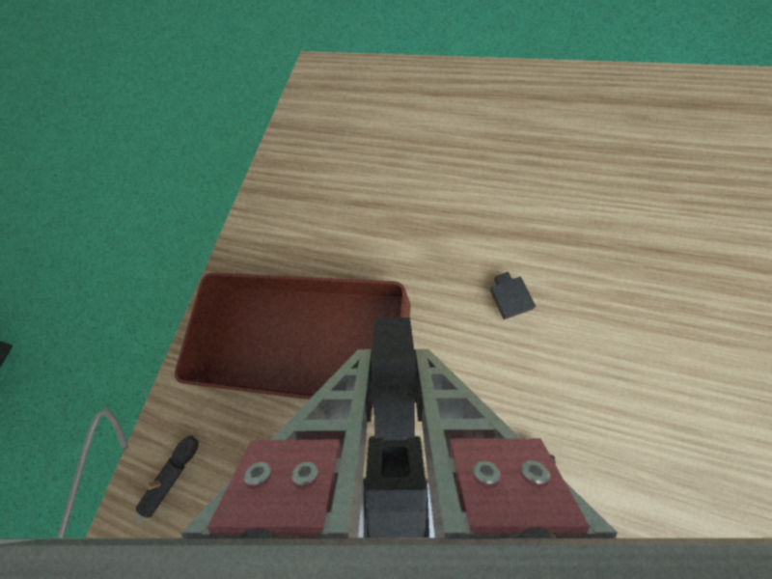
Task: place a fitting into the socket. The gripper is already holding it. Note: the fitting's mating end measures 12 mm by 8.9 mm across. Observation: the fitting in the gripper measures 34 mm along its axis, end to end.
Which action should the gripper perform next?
It's lined up and straight, so guide it straight in.
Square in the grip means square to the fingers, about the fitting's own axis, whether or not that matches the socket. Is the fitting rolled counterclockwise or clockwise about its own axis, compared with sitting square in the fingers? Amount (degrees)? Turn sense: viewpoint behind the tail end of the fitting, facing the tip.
0°
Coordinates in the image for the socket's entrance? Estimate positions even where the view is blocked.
[395, 460]
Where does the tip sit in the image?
[394, 426]
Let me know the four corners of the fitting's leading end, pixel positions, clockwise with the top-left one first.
[382, 414], [406, 414], [408, 440], [381, 440]
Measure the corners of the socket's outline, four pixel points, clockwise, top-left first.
[381, 445], [407, 445], [409, 476], [380, 476]
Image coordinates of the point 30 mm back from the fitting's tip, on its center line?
[393, 347]
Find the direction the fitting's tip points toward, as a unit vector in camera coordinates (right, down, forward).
[0.02, 0.94, 0.35]
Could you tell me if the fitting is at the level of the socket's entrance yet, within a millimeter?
No
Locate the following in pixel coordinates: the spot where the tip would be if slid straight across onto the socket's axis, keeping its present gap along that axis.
[394, 426]
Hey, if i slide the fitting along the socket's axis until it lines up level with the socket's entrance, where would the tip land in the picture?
[395, 460]
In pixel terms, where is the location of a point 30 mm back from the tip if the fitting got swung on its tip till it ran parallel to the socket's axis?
[393, 347]
